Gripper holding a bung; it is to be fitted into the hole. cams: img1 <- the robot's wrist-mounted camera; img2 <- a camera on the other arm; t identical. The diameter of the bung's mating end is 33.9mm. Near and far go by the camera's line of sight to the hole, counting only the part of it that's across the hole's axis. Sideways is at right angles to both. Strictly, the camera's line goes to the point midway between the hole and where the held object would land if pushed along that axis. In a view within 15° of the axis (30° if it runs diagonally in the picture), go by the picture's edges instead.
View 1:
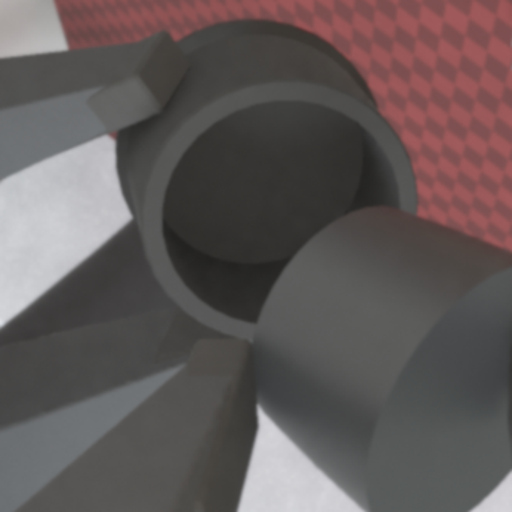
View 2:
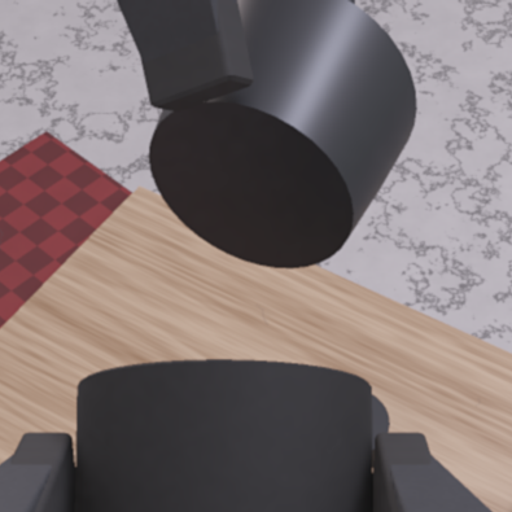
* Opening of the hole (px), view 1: [284, 218]
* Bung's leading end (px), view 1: [345, 321]
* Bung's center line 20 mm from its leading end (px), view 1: [462, 396]
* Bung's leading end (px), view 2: [249, 191]
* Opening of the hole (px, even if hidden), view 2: [225, 388]
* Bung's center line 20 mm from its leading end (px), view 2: [297, 98]
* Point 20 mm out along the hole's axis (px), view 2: [226, 247]
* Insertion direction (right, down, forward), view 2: [0.00, 1.00, -0.10]
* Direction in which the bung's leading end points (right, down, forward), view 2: [-0.35, 0.82, -0.45]
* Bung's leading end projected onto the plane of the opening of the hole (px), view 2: [249, 389]
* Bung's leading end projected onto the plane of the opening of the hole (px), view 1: [300, 232]

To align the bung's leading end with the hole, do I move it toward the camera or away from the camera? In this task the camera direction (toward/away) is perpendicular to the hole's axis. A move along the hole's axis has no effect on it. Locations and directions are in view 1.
Toward

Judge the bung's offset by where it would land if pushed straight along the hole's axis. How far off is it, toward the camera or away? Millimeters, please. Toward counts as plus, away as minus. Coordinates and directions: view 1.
-3.1 mm

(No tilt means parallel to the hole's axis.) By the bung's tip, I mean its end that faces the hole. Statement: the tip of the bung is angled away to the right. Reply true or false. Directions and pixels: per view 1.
false

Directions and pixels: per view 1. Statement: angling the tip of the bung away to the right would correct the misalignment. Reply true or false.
true

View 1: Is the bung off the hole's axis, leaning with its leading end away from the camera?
No

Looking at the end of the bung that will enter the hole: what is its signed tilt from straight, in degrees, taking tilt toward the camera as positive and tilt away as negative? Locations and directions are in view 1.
19°

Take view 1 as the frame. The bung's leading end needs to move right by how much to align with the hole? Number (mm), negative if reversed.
-1.2

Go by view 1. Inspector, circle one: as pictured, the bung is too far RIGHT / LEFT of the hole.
Right
